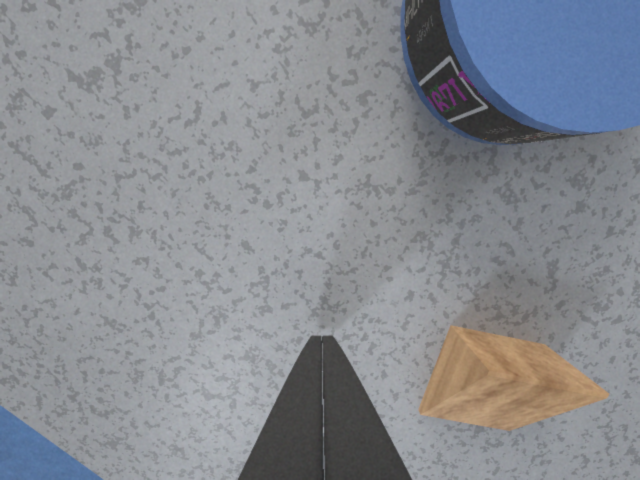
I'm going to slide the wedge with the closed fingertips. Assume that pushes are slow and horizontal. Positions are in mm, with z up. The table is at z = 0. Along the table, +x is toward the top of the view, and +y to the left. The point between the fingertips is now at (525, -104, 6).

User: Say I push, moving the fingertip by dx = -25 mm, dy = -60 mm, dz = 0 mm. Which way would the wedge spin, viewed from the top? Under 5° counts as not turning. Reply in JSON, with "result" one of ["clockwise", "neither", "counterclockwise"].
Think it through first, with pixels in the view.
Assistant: The push goes from (321, 341) to (451, 388).
In the view, it goes mostly right.
The center of mass is at (497, 382). Projected to the push's height, it's at (491, 375).
The push's line passes below the center of mass.
Pushing right, below the center of mass, turns it counterclockwise.
Answer: {"result": "counterclockwise"}

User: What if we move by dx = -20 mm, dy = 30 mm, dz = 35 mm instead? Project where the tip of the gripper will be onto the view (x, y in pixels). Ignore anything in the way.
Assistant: (231, 459)

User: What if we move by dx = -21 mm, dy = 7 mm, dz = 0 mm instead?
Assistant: (307, 382)
